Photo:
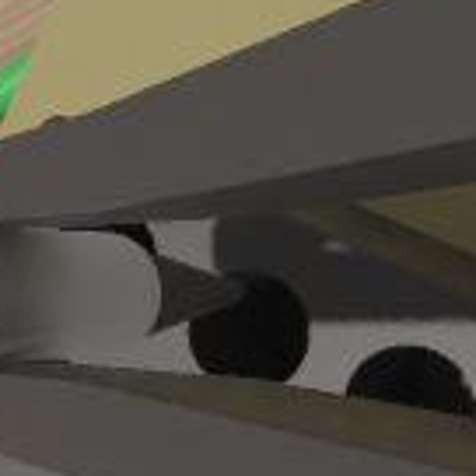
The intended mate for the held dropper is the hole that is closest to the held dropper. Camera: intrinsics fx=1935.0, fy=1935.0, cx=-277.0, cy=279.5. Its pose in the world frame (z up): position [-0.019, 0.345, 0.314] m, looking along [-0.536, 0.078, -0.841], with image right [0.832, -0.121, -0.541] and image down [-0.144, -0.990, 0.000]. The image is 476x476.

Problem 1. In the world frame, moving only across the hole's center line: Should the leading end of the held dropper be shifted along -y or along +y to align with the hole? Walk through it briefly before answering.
Move down in the image ≈ 4.3 mm, along [-0.09, -1.00, 0.00]
Move farther from the camera ≈ -0.9 mm, along [-1.00, 0.09, 0.00]
y: 4.3 × -1.0 + -0.9 × 0.09 = -4.4 mm
So: -y
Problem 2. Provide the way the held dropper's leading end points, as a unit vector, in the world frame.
[0.06, -0.01, -1.00]
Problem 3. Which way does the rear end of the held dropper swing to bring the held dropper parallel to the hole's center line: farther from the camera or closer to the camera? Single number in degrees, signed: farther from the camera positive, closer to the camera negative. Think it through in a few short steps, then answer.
Leading end at [236, 292]
50 mm back along its center line: [14, 294]
If it were straight, that would be at [45, 295]
The difference has a component of 31.3 px farther from the camera
At about 11.1 px/mm, that's 31.3 / 11.1 = 2.8 mm
Its rear end leans asin(2.8 / 50) = 3° that way, so its leading end points closer to the camera
So: -3
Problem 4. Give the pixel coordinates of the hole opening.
[247, 332]
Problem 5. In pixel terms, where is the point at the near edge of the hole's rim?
[310, 329]
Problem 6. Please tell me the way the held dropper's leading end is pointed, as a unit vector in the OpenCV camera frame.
[0.59, 0.00, 0.81]
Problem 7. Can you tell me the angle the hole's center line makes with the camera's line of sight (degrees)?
18 degrees
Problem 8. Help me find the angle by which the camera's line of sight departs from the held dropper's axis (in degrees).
21 degrees
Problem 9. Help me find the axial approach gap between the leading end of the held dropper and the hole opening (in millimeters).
0.2 mm
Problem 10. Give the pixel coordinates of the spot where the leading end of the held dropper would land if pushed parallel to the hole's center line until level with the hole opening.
[237, 292]
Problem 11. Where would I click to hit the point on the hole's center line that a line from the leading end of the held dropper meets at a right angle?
[247, 332]
